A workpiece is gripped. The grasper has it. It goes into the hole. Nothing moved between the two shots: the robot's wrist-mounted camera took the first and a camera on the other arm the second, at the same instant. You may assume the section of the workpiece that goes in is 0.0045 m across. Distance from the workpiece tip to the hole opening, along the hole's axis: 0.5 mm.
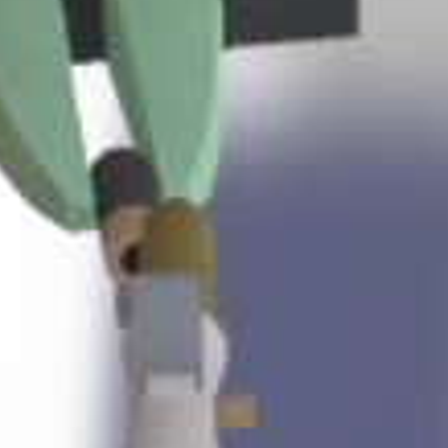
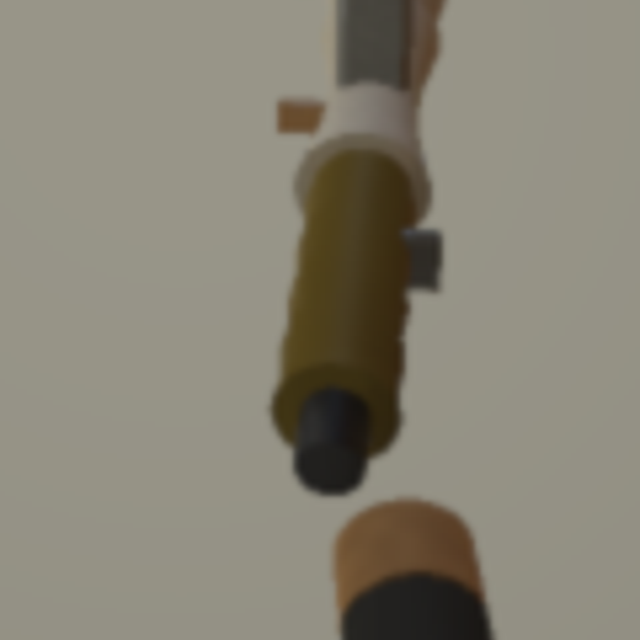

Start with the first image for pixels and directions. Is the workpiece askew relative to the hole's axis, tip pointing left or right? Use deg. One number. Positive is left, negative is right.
-9
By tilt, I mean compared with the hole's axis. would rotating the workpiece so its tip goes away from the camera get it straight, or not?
no
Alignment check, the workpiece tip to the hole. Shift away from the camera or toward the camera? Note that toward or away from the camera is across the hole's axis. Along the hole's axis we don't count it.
Away
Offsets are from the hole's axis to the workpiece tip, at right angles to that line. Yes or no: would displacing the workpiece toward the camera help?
No
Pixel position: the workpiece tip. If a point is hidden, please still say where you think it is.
[177, 212]
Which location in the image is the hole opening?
[140, 260]
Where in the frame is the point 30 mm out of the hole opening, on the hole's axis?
[176, 406]
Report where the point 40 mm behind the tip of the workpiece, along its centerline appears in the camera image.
[172, 408]
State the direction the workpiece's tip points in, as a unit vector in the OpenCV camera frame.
[0.14, -0.42, 0.90]
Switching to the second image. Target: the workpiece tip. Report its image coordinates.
[329, 470]
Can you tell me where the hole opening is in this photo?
[403, 553]
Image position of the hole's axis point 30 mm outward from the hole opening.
[359, 270]
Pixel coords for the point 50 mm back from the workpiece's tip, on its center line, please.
[378, 61]
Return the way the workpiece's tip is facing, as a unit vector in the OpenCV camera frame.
[-0.16, 0.49, -0.86]
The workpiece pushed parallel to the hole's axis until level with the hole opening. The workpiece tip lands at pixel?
[329, 475]
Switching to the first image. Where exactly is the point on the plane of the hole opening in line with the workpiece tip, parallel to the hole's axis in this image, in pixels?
[176, 210]
